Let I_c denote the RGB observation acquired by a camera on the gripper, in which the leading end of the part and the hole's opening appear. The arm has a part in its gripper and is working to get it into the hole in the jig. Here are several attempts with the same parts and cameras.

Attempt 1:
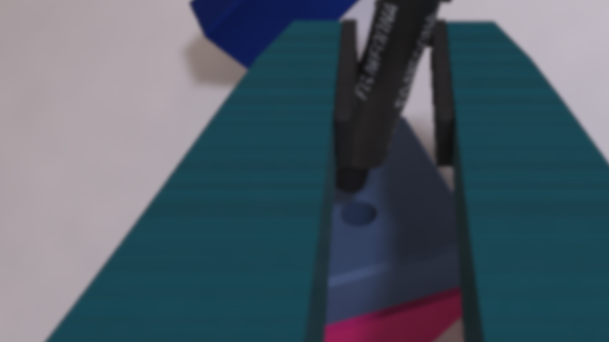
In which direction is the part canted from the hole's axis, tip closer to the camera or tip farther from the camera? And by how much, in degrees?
Farther, 1°
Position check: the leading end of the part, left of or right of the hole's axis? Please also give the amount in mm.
Left, 1.6 mm
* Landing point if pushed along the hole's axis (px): x=349, y=214

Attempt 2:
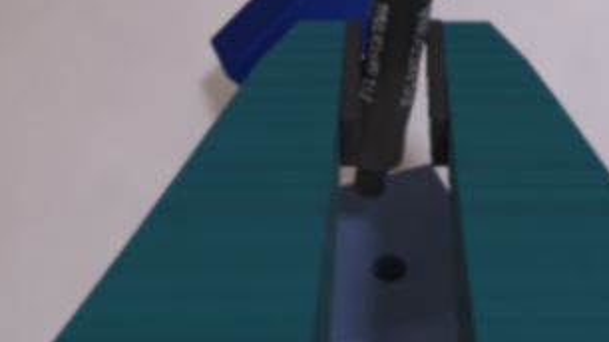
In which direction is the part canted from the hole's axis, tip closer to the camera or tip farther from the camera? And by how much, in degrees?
Closer, 1°
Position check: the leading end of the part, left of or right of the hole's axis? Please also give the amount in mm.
Left, 3.1 mm
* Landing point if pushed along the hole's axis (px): x=370, y=248
